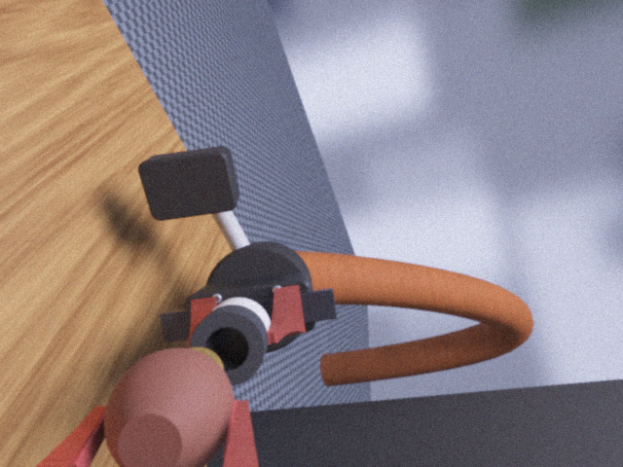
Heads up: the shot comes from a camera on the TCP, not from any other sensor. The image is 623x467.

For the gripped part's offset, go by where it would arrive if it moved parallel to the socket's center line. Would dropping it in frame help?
Yes
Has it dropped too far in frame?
No
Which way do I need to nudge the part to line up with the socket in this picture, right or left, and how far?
Right, 3.6 mm
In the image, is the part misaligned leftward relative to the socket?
Yes
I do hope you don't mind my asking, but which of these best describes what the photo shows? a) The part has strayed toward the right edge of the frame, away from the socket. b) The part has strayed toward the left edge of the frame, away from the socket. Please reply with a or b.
b
